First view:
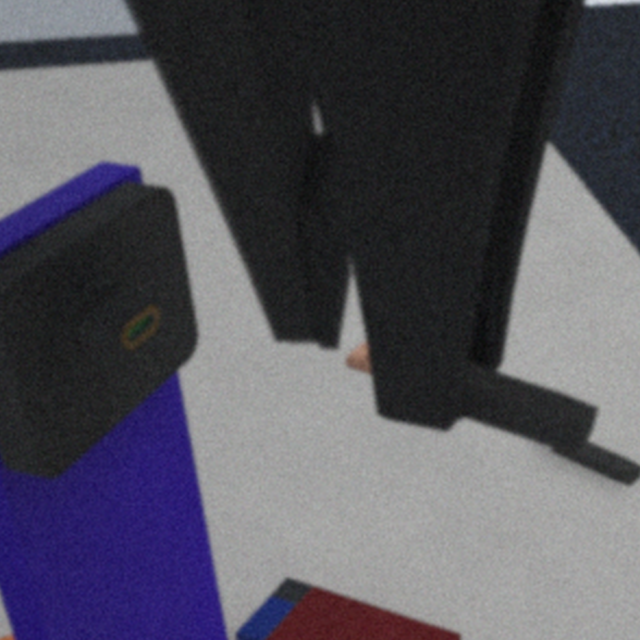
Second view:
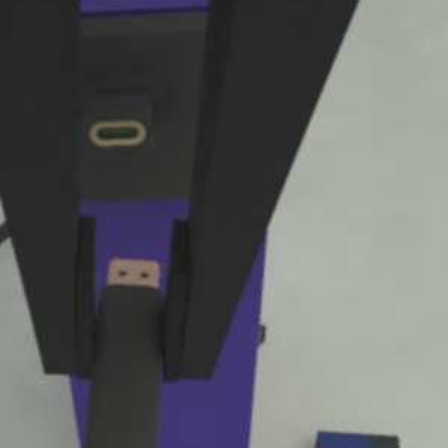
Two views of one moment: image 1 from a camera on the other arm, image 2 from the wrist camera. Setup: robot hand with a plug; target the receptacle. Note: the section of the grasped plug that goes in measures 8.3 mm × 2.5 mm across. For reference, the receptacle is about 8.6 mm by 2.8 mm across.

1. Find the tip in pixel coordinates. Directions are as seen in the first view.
[355, 352]
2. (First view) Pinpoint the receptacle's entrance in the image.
[141, 327]
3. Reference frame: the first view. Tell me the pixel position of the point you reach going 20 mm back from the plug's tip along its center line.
[463, 388]
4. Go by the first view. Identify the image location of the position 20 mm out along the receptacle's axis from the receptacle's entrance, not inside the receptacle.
[241, 344]
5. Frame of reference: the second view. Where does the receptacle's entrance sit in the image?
[117, 133]
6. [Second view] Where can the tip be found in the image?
[134, 264]
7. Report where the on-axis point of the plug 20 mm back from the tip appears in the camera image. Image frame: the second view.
[127, 361]
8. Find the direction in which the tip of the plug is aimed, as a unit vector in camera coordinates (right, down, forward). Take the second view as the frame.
[0.07, -0.84, 0.54]
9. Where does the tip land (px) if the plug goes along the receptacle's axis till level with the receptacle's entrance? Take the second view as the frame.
[137, 133]
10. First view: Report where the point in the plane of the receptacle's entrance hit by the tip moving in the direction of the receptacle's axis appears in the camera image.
[153, 318]
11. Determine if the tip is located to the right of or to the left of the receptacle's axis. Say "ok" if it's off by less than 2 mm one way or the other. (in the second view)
Right
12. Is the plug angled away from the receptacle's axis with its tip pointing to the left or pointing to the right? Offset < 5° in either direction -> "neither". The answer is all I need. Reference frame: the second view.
neither
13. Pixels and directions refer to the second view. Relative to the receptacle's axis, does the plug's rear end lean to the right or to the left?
Left
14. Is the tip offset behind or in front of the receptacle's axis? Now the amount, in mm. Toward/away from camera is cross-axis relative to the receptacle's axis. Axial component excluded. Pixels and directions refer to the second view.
0.2 mm in front
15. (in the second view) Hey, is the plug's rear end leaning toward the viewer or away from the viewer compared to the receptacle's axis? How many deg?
8° away
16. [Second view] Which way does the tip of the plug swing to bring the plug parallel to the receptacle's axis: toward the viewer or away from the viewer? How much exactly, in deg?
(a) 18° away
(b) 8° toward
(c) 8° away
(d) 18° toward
c
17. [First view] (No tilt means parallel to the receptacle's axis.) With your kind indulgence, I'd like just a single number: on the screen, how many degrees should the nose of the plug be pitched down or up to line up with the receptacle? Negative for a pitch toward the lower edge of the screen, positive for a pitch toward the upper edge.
-8°
